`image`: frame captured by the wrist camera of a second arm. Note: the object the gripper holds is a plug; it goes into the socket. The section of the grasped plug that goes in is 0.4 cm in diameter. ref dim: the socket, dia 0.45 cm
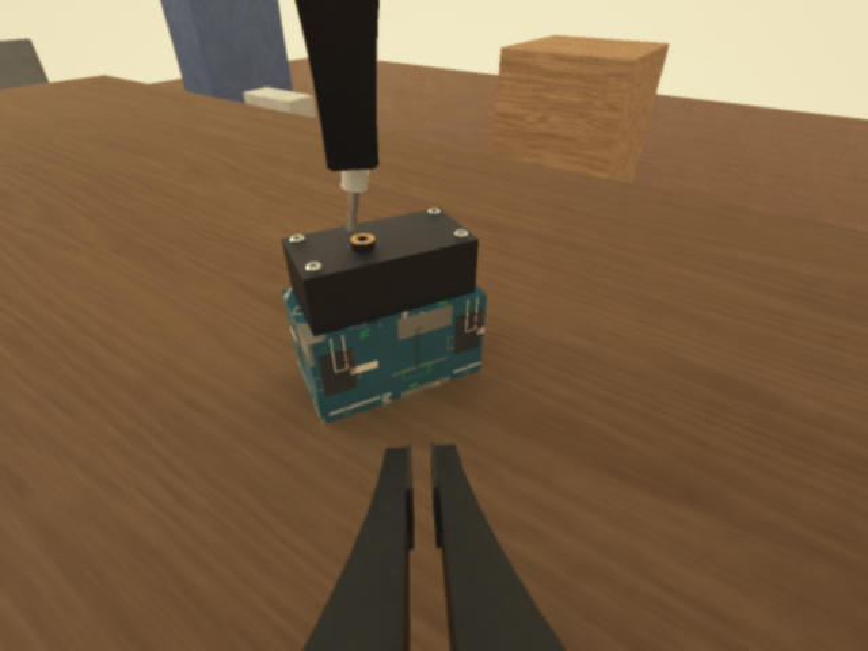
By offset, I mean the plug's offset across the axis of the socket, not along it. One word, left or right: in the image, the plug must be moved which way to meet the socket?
right

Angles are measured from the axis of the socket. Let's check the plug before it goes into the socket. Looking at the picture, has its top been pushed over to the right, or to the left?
Right

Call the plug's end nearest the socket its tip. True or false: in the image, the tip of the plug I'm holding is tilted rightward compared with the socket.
False

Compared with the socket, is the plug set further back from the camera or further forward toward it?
Further back

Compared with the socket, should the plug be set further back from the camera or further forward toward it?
Further forward
